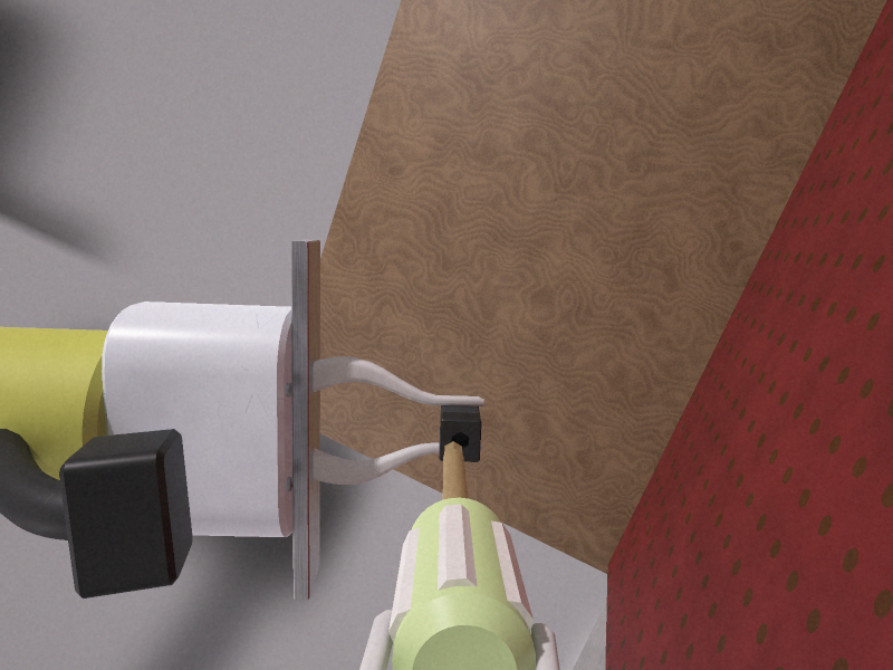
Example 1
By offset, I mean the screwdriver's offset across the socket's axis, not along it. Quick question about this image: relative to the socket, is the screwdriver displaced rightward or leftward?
It's displaced leftward.
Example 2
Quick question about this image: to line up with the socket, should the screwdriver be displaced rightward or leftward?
It should be displaced rightward.
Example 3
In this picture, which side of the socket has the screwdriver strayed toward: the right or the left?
It has strayed toward the left.
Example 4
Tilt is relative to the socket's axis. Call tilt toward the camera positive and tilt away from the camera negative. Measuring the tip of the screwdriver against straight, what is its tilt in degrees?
-6.2°
